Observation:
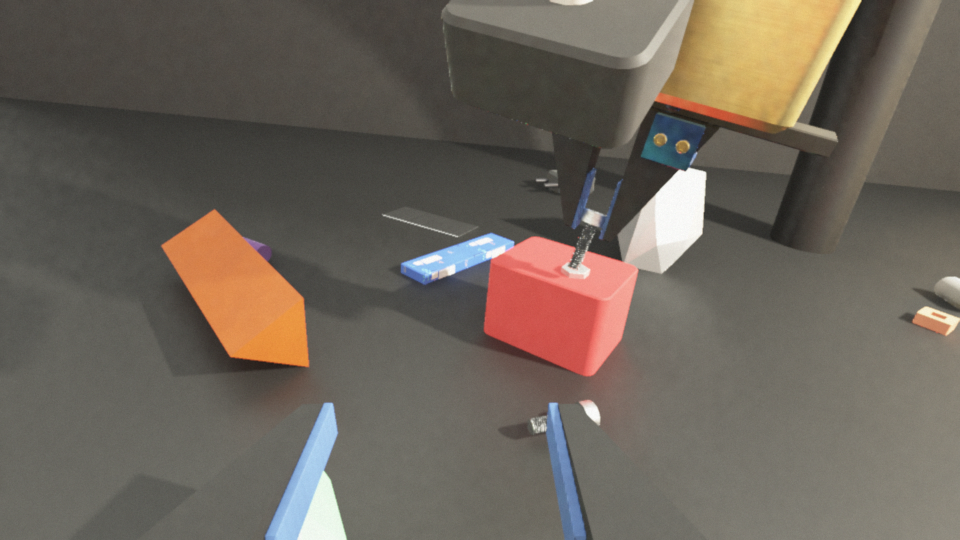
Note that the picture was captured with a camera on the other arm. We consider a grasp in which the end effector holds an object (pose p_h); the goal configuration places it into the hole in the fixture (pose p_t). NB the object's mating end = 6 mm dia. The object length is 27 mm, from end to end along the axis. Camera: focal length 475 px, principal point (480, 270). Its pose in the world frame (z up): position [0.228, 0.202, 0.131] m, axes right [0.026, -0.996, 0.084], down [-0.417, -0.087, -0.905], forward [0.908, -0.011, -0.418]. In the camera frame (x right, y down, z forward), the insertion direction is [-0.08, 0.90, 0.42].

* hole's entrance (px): (575, 267)
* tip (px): (573, 268)
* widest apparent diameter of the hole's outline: 14 px
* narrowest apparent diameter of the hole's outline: 5 px
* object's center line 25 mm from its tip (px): (594, 216)
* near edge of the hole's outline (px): (575, 270)
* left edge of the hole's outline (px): (569, 266)
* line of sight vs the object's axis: 82°
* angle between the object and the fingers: 25°
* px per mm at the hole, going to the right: 2.2
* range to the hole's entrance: 22.7 cm
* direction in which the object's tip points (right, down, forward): [-0.34, 0.92, 0.21]
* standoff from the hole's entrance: 3.1 mm
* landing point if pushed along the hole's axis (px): (571, 274)
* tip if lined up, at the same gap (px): (576, 261)
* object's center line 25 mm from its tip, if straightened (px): (582, 215)
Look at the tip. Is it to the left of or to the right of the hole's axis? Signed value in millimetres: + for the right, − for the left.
-1.2
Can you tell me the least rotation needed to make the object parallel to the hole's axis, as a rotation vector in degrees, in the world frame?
[-15, -12, 0]
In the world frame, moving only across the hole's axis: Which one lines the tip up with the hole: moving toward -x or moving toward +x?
+x
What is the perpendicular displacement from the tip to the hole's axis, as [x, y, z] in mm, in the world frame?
[8.5, -3.1, 0.0]
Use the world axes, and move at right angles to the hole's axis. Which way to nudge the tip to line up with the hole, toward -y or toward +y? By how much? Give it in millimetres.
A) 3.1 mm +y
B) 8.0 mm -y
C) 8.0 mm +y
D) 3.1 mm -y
D
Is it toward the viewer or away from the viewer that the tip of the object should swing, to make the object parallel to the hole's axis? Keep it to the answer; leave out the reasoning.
away
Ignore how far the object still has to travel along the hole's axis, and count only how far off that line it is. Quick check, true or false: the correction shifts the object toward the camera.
False
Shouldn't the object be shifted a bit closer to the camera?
No
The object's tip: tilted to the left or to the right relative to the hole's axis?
left
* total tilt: 19°
